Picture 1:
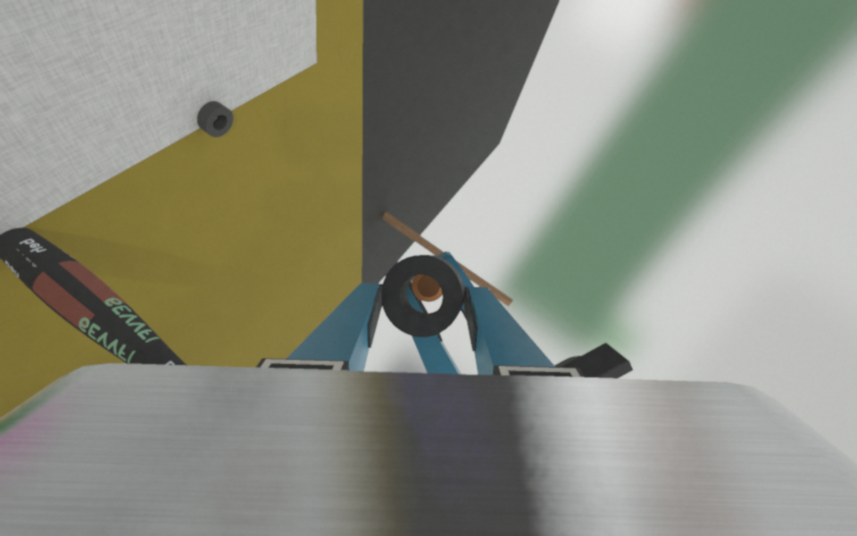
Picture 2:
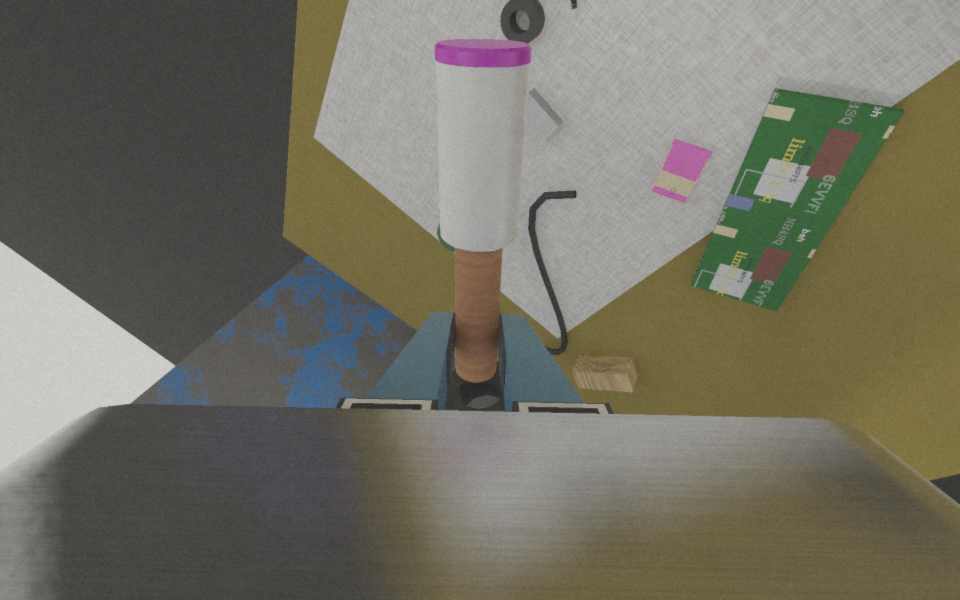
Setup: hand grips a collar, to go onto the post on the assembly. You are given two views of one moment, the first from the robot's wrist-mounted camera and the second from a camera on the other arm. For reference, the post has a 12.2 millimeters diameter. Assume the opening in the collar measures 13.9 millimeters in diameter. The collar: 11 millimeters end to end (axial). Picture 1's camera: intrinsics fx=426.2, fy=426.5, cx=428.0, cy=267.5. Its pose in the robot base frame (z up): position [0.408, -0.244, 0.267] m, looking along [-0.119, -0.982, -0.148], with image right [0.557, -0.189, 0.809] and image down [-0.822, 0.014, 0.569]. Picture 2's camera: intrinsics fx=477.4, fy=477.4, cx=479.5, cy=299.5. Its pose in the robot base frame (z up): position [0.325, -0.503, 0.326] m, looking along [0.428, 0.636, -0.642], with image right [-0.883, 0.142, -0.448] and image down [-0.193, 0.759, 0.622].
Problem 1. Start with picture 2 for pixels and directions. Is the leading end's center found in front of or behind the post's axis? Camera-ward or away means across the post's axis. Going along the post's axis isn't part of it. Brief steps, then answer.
Leading end at (481, 390), post at (475, 373)
Gap along the axis ≈ 5.8 mm
Pushed straight on, it lands at (481, 376)
Its miss has a component of 3.0 px toward the viewer
Scale that way ≈ 2.25 px/mm
Offset = 3.0 / 2.25 = 1.3 mm
Answer: In front
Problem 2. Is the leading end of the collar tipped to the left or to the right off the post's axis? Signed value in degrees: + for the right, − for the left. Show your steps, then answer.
Leading end at (481, 390)
10 mm back along its center line: (485, 411)
If it were straight, that would be at (480, 413)
The difference has a component of 4.6 px to the right
At about 3.12 px/mm, that's 4.6 / 3.12 = 1.5 mm
Its tail end leans asin(1.5 / 10) = 9° that way, so its leading end points to the left
Answer: -9
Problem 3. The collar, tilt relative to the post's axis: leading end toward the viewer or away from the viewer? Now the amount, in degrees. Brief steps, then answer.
Leading end at (481, 390)
10 mm back along its center line: (485, 411)
If it were straight, that would be at (480, 413)
The difference has a component of 1.9 px away from the viewer
At about 2.33 px/mm, that's 1.9 / 2.33 = 0.8 mm
Its tail end leans asin(0.8 / 10) = 5° that way, so its leading end points toward the viewer
Answer: Toward, 5°
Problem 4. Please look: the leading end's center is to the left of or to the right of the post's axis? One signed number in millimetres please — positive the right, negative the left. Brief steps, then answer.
Leading end at (481, 390), post at (475, 373)
Gap along the axis ≈ 5.8 mm
Pushed straight on, it lands at (481, 376)
Its miss has a component of 5.8 px to the right
Scale that way ≈ 3.3 px/mm
Offset = 5.8 / 3.3 = 1.8 mm
Answer: 1.8
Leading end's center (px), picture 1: (426, 293)
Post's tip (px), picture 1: (428, 285)
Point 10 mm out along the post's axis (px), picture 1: (428, 288)
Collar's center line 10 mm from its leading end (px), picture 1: (421, 296)
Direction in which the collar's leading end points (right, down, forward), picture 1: [0.16, -0.04, 0.99]
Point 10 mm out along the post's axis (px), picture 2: (475, 396)
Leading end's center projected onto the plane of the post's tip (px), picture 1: (426, 291)
